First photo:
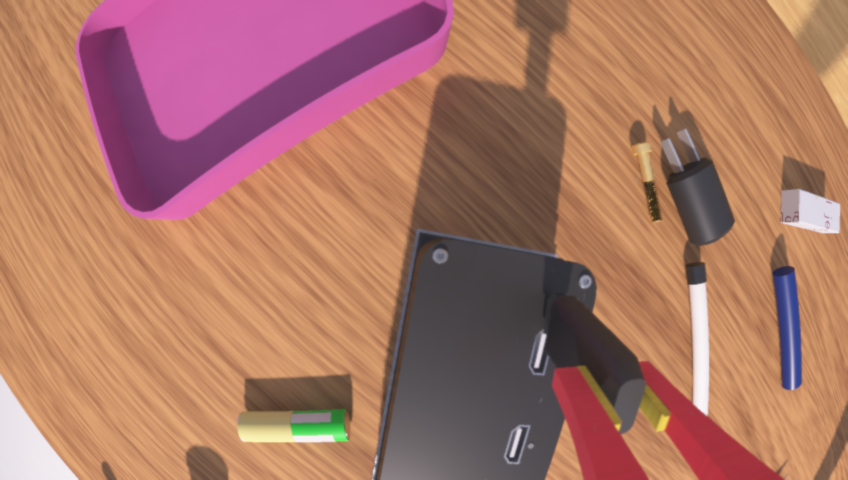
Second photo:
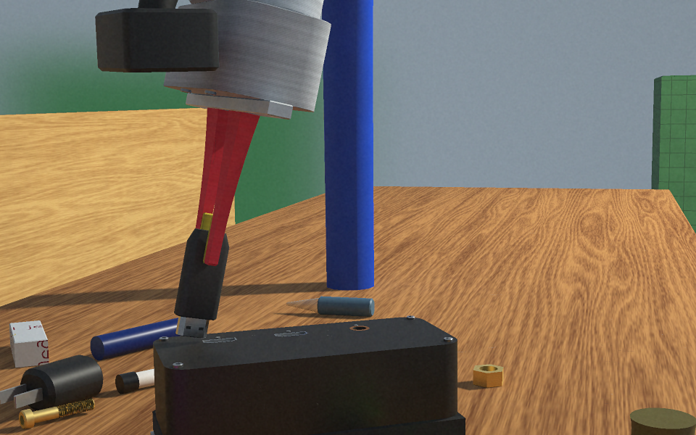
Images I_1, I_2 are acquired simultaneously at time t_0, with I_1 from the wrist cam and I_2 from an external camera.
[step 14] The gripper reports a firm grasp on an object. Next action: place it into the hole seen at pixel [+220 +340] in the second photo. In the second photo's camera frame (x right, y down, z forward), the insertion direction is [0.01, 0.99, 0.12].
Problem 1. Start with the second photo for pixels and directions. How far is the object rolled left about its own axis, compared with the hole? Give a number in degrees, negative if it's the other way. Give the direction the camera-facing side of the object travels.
-10
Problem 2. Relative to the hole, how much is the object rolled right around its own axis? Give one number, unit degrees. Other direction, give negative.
+10
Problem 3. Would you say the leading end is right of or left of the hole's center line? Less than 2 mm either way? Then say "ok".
left
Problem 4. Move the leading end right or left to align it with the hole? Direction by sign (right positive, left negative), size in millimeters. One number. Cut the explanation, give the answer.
+13
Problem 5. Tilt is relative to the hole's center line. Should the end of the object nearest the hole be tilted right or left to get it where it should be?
right
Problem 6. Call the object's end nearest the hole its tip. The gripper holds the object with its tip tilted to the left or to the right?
The tip is tilted to the left.
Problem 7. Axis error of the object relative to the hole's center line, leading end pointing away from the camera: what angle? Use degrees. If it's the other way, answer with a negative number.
-5
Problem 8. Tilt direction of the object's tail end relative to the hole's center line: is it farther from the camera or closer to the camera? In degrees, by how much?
5° farther
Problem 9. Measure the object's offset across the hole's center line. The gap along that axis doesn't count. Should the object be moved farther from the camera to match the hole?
Yes
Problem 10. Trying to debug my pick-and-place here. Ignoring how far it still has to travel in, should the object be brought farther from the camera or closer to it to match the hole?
Farther
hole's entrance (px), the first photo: (541, 351)
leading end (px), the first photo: (551, 313)
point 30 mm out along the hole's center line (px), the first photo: (577, 384)
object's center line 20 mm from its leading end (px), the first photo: (576, 344)
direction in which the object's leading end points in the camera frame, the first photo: [-0.05, -0.24, 0.97]
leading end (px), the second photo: (191, 336)
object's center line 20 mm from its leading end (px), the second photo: (199, 293)
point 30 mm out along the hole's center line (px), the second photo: (218, 277)
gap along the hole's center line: 3 mm
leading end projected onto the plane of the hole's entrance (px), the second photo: (191, 343)
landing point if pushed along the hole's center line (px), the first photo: (548, 311)
